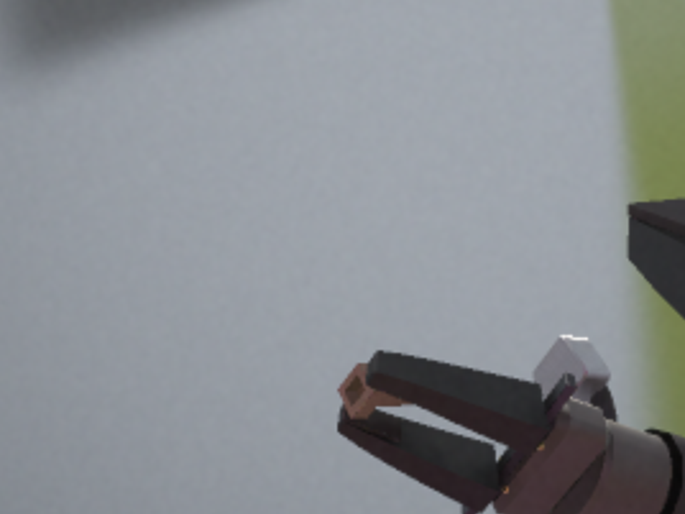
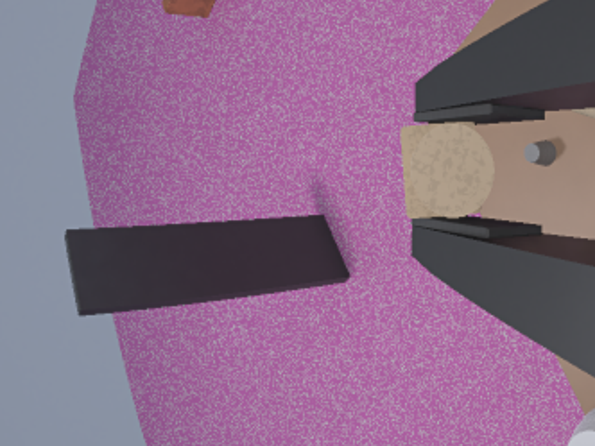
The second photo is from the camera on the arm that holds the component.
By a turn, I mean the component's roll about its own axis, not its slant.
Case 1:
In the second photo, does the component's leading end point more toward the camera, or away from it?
Away
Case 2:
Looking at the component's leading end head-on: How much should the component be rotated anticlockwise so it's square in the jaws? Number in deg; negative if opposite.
+6
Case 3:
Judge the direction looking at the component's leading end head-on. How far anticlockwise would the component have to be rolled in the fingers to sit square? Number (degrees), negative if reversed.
+6
